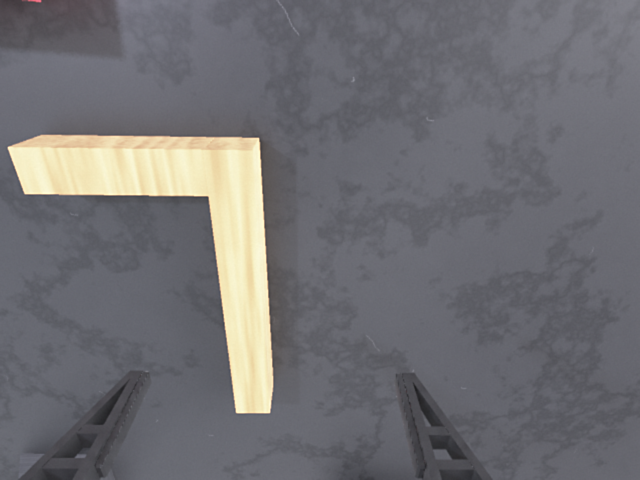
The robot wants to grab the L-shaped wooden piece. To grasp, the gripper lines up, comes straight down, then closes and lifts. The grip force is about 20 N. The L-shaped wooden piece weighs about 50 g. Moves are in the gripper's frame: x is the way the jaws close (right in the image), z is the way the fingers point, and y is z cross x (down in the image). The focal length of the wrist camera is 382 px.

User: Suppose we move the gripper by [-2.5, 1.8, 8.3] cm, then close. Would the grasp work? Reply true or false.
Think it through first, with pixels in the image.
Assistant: Open fingertips: [170, 270] and [308, 272]
Their height above the table: 0.5 cm
Way in: clear.
The fingers overlap it by 1.5 cm from their tips.
Width at the pads: 1.8 cm
Once gripped, the pads press on it head-on.
Weight: about 50 g
Center of mass: [210, 256], 1.8 cm horizontally from the middle of where it's gripped
The pads can hold that.
Answer: true
